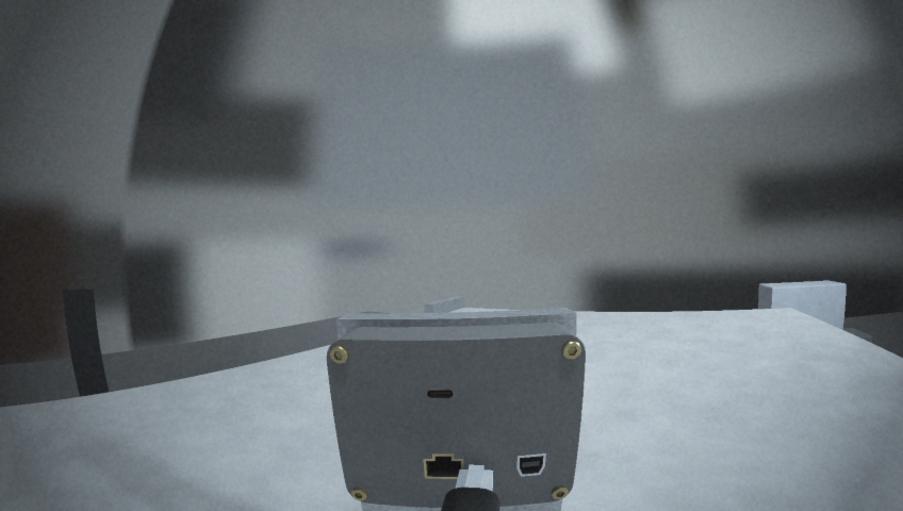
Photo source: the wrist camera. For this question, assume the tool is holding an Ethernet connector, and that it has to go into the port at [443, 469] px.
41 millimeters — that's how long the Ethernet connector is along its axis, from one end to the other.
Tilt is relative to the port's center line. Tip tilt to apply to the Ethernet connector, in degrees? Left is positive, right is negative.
+6°
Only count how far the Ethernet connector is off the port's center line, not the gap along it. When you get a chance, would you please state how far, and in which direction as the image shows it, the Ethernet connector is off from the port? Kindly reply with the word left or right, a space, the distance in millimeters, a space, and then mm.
right 12 mm
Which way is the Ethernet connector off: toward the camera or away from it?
Away from the camera, 1 mm.
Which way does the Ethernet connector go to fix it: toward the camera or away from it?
Toward the camera, 1 mm.
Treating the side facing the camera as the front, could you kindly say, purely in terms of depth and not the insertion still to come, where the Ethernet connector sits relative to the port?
Behind it
